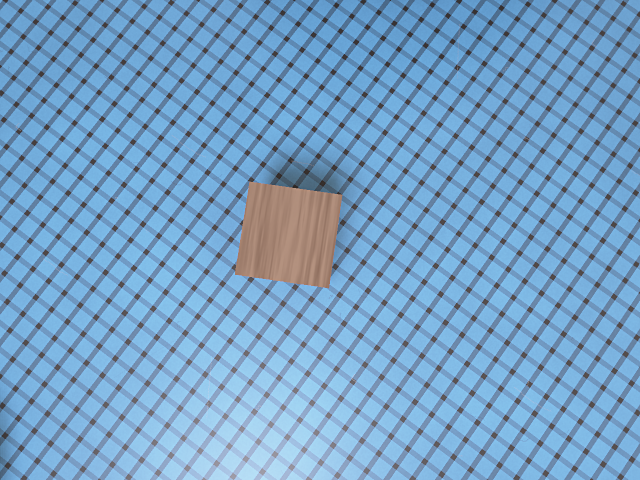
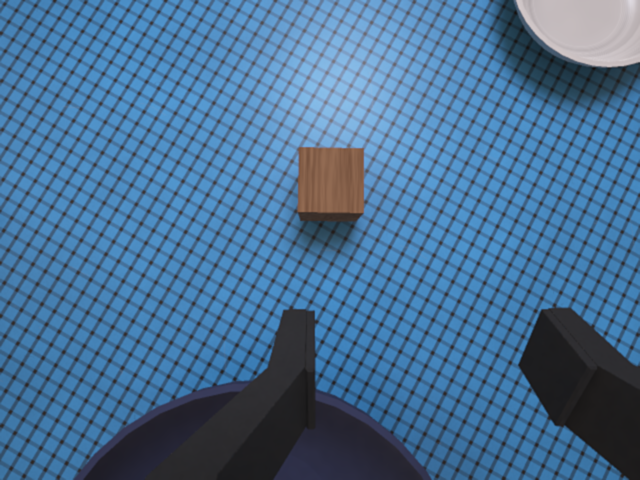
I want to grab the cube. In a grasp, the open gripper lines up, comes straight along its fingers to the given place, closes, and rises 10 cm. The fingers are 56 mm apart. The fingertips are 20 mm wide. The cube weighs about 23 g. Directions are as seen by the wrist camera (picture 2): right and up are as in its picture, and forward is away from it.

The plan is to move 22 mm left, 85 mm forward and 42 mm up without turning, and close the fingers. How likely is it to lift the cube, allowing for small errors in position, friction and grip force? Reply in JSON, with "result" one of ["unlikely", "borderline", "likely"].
{"result": "borderline"}
